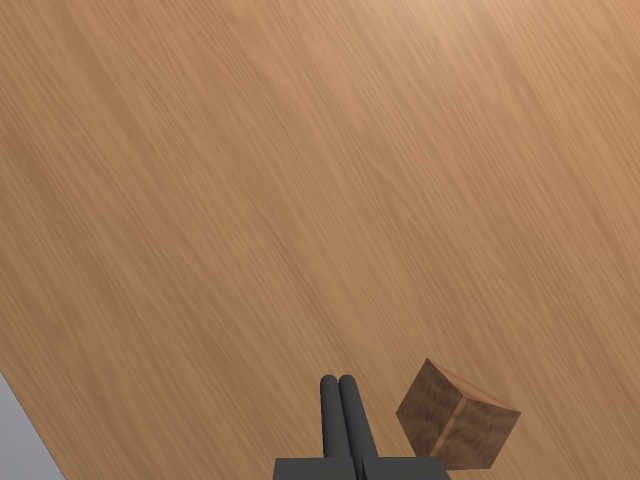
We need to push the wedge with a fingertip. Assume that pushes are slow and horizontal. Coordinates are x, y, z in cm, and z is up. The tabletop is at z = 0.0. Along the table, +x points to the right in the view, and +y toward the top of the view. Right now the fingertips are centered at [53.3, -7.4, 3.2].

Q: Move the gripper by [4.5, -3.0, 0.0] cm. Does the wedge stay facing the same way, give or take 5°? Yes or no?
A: No
